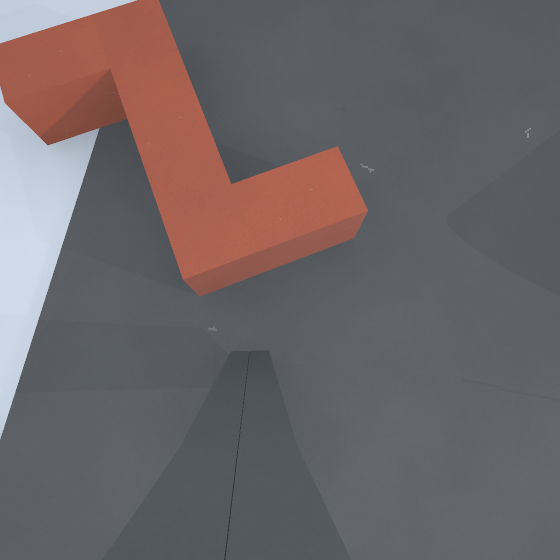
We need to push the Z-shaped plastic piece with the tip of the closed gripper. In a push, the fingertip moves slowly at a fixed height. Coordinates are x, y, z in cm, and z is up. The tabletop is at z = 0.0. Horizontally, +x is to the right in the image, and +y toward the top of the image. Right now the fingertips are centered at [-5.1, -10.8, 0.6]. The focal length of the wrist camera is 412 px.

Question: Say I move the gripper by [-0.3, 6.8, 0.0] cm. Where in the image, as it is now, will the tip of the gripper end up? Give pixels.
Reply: [244, 177]

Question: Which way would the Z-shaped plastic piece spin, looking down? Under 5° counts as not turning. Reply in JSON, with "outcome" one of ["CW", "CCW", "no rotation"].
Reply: {"outcome": "CCW"}

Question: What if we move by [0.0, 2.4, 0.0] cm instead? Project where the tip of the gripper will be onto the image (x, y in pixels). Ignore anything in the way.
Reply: [252, 295]
